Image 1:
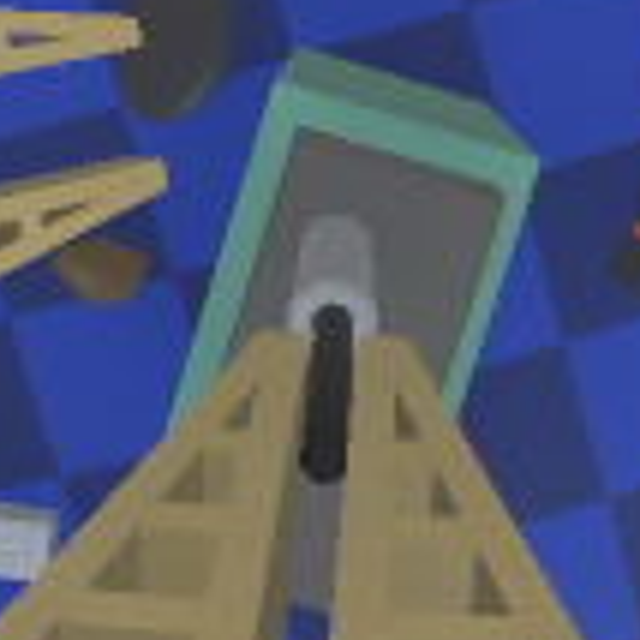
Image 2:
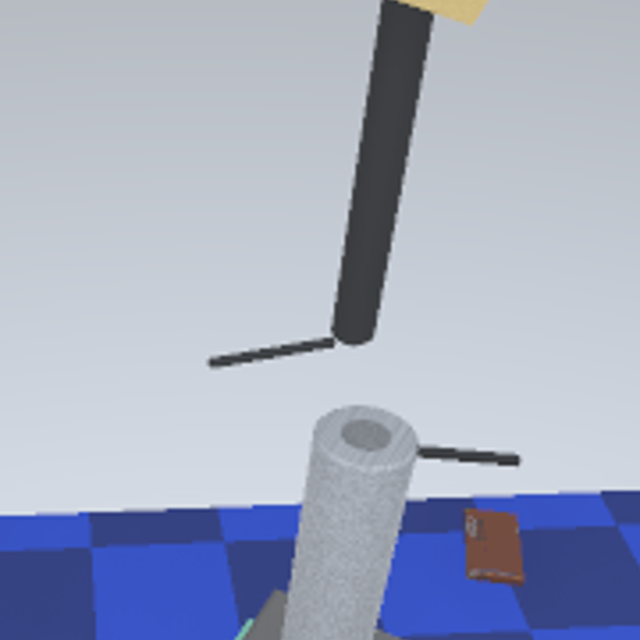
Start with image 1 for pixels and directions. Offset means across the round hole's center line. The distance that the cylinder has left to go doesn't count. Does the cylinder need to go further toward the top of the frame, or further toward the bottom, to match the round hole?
Further toward the bottom
